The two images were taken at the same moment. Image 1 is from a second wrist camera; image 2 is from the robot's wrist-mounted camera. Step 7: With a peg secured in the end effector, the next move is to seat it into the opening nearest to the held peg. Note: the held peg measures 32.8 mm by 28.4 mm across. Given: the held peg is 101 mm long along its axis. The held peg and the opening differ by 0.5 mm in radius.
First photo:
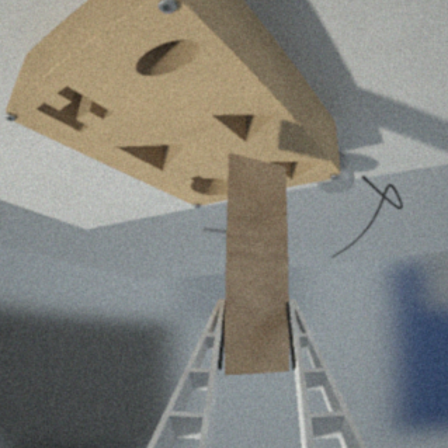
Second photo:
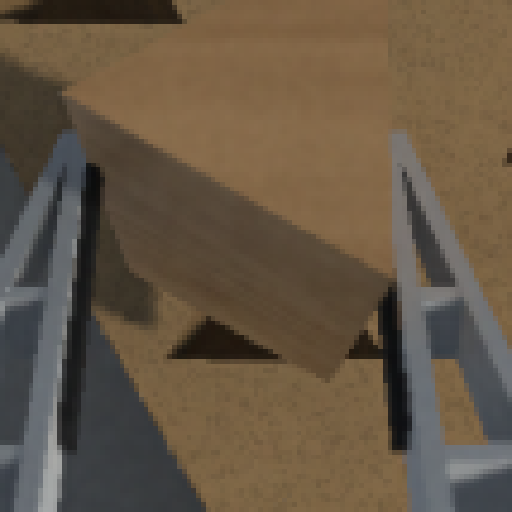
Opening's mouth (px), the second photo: (275, 298)
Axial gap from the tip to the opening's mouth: 25.5 mm
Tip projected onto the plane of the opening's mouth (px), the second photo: (259, 295)
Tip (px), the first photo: (249, 167)
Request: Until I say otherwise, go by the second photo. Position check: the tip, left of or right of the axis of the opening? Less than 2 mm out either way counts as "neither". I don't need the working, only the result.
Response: Left
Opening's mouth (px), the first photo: (244, 124)
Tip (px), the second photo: (261, 271)
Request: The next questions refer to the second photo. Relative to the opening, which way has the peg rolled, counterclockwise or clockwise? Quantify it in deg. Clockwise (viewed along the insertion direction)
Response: Clockwise, 30 degrees
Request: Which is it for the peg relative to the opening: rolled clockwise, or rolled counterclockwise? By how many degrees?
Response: Clockwise, 30 degrees
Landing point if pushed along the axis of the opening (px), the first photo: (249, 125)
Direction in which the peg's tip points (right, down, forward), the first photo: [0.00, -0.96, 0.28]
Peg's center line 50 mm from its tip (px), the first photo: (248, 263)
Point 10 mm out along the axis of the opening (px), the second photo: (276, 289)
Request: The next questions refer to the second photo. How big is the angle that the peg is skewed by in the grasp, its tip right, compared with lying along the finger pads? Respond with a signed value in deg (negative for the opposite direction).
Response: 0
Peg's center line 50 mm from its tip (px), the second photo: (268, 205)
